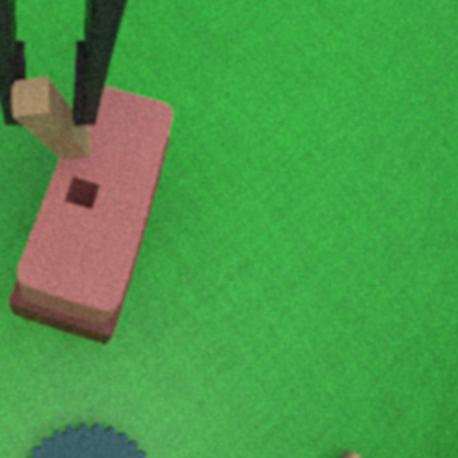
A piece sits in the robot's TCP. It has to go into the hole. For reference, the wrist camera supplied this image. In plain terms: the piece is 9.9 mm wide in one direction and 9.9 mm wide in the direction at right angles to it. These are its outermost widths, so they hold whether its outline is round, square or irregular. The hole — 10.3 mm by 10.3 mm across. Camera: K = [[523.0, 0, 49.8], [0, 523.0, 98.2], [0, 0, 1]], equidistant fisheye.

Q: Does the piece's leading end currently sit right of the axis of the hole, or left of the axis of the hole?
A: left
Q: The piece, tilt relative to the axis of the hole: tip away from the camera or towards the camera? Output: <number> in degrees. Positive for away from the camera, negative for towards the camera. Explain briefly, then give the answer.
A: Tip at (76, 145)
50 mm back along its center line: (33, 99)
If it were straight, that would be at (83, 58)
The difference has a component of 38.9 px towards the camera
At about 3.04 px/mm, that's 38.9 / 3.04 = 12.8 mm
Its top leans asin(12.8 / 50) = 15° that way, so its tip points away from the camera
So: 15
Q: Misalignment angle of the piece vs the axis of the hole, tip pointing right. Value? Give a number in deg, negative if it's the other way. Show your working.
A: Tip at (76, 145)
50 mm back along its center line: (33, 99)
If it were straight, that would be at (83, 58)
The difference has a component of 45.2 px left
At about 3.72 px/mm, that's 45.2 / 3.72 = 12.2 mm
Its top leans asin(12.2 / 50) = 14° that way, so its tip points right
So: 14
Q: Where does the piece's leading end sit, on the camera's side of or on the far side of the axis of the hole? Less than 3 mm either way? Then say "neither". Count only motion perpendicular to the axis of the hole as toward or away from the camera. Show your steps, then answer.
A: Tip at (76, 145), hole at (82, 192)
Gap along the axis ≈ 10.2 mm
Pushed straight in, it lands at (75, 158)
Its miss has a component of 33.0 px away from the camera
Scale that way ≈ 2.48 px/mm
Offset = 33.0 / 2.48 = 13.3 mm
So: far side
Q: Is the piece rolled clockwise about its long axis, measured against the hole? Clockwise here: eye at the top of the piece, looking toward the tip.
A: no
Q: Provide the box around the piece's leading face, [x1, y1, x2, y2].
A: [62, 130, 90, 160]
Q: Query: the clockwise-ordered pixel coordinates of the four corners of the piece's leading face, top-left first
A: (62, 133), (89, 130), (90, 157), (63, 160)
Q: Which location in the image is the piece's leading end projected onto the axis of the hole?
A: (84, 180)
